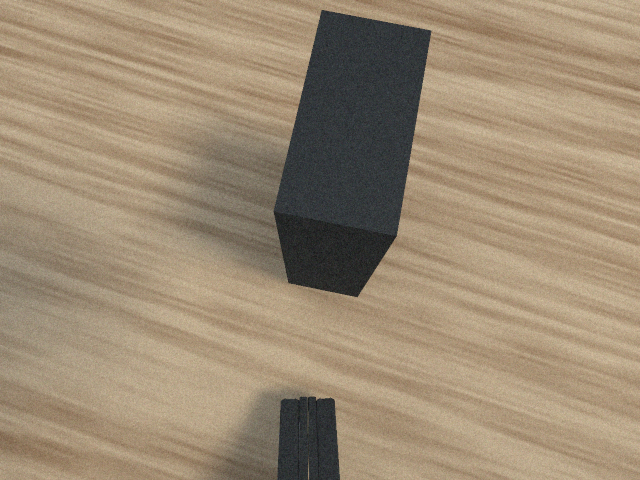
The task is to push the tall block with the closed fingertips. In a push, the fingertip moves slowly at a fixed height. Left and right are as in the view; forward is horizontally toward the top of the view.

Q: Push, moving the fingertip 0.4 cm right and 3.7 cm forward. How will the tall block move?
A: It slides along with almost no turn.

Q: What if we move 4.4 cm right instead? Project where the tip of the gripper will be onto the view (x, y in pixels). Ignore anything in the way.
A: (478, 413)
